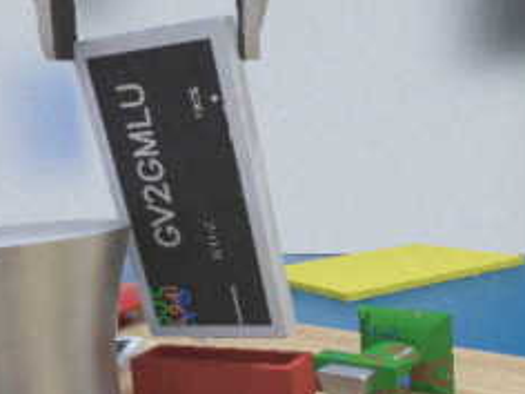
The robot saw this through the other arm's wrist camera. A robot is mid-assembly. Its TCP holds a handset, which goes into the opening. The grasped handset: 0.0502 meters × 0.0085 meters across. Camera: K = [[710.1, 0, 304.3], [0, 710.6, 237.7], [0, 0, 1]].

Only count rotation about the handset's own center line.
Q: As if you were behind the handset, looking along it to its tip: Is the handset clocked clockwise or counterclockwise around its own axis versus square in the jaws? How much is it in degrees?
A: clockwise, 21°

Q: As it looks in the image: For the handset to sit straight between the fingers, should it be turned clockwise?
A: no

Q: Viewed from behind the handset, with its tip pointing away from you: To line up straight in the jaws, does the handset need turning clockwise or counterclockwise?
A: counterclockwise
